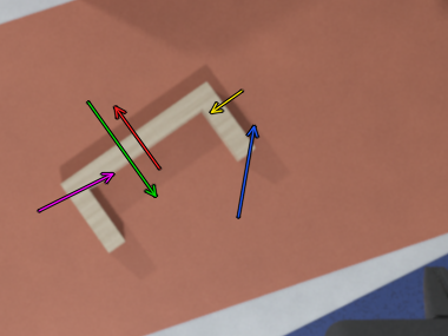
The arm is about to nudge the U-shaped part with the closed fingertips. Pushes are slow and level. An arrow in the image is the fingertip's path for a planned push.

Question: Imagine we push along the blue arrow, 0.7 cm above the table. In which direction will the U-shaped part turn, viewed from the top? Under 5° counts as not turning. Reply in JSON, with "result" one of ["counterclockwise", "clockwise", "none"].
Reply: {"result": "counterclockwise"}
